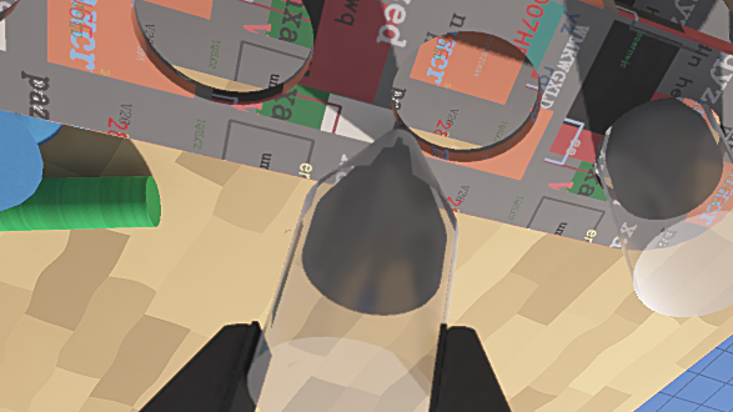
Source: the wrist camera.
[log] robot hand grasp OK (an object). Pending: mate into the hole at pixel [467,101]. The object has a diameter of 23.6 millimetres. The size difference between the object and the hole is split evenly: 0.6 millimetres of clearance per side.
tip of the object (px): [399, 143]
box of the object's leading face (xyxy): [382, 129, 417, 158]
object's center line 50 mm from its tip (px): [348, 376]
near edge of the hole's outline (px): [462, 31]
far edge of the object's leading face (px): [402, 158]
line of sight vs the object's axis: 37.5°
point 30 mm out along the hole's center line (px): [487, 220]
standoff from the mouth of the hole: 1 mm
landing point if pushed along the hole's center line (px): [399, 141]
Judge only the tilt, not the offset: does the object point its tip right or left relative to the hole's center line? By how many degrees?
right, 9.8°
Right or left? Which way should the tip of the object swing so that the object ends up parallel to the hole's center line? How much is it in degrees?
left, 9.8°
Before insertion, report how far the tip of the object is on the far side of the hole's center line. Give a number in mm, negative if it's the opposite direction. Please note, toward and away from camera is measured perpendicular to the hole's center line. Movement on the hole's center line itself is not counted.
7
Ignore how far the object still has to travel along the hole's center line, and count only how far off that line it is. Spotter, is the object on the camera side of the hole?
No
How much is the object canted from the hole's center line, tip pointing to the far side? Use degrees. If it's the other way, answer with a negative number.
0.2
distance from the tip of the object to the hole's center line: 14 mm
